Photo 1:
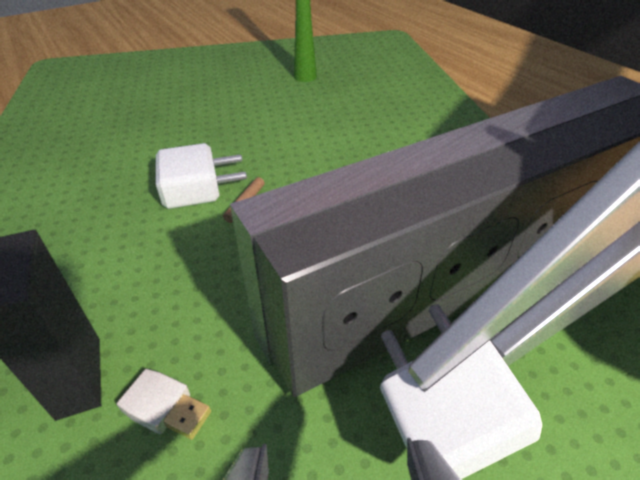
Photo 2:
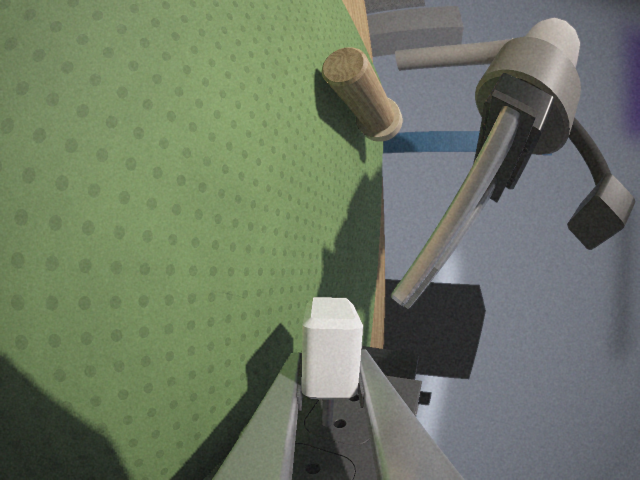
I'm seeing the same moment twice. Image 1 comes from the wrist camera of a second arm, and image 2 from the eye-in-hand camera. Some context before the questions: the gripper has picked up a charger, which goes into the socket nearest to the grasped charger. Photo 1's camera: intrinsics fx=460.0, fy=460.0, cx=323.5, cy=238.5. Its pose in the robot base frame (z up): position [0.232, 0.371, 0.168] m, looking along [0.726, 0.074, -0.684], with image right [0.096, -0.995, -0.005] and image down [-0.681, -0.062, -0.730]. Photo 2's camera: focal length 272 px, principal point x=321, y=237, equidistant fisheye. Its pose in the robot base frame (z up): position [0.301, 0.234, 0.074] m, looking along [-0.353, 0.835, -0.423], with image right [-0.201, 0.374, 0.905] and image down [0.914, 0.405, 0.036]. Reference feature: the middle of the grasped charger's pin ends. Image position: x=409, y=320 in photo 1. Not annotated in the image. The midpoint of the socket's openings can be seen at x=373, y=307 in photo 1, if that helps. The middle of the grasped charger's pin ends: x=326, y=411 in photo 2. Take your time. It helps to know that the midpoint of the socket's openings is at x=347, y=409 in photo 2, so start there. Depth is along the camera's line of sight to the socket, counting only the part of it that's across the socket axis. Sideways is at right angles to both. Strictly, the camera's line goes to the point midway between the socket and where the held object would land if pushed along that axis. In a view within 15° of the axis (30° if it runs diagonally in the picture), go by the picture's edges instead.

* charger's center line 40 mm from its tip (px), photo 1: x=468, y=426
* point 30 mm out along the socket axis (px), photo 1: x=428, y=374
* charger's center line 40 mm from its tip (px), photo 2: x=330, y=329
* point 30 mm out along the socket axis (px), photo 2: x=347, y=362
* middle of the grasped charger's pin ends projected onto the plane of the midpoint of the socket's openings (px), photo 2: x=327, y=422
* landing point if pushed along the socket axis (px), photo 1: x=396, y=305

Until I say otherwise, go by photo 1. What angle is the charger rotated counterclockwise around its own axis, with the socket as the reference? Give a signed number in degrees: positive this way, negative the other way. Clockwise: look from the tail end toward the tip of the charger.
+25

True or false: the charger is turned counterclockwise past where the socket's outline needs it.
True

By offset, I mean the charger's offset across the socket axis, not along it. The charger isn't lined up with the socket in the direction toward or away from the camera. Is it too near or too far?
Too far

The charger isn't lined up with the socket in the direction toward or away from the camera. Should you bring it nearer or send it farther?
Nearer

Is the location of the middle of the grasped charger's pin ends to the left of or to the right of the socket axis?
right

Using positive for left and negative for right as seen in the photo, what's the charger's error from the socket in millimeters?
-6.8 mm

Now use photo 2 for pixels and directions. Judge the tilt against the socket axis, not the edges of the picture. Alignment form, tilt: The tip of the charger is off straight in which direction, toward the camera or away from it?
The tip is off straight by 11° toward the camera.

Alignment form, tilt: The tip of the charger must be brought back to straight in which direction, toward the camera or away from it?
The tip must be brought back 11° away from the camera.
